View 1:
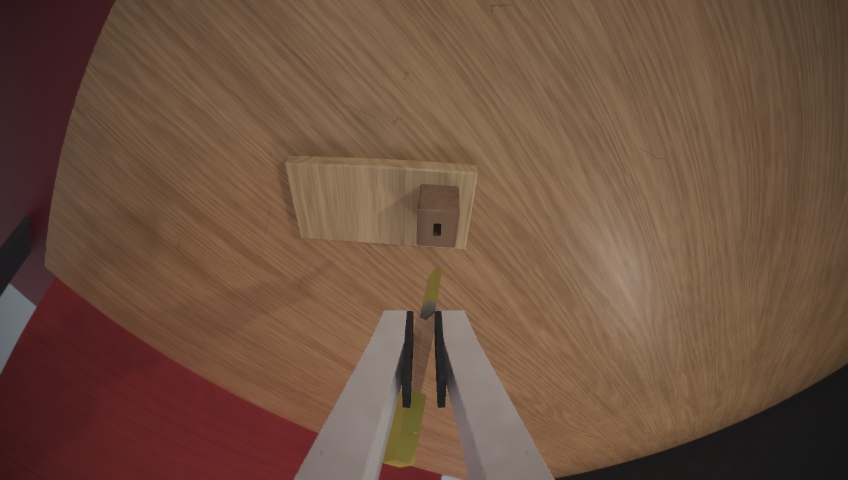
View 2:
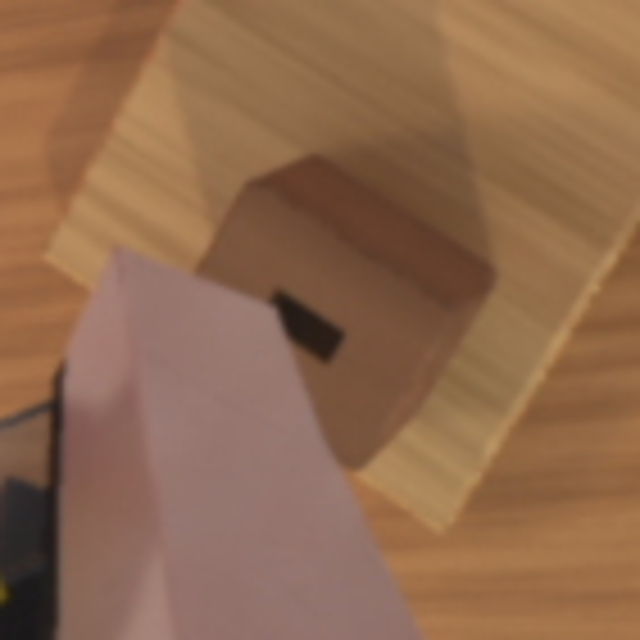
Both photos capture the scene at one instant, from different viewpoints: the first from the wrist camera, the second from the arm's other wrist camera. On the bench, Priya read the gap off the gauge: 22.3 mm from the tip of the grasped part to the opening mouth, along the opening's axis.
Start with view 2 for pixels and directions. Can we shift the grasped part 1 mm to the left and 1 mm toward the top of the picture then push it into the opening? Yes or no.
No. Tilt the grasped part's back end 7° toward the bottom of the picture, pivoting on its leading end. Turn it 24° anticlockwise, as seen from its back end. Then make that move, and guide it straight in.

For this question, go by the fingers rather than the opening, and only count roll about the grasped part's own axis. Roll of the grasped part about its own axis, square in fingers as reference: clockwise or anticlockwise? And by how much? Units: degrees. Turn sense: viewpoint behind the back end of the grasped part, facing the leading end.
Clockwise, 27°
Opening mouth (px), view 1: [437, 229]
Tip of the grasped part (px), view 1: [435, 270]
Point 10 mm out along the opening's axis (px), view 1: [436, 248]
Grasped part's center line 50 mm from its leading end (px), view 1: [408, 411]
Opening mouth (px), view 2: [302, 326]
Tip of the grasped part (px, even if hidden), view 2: [222, 407]
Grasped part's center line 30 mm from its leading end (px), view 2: [47, 482]
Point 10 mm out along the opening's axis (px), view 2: [261, 354]
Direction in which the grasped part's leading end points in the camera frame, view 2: [0.36, 0.06, 0.93]
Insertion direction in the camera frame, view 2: [0.39, -0.06, 0.92]
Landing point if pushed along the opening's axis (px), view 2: [318, 337]
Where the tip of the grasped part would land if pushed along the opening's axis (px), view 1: [437, 226]

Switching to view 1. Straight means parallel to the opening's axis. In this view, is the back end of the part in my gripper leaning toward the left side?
Yes

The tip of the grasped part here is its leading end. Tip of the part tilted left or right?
Right
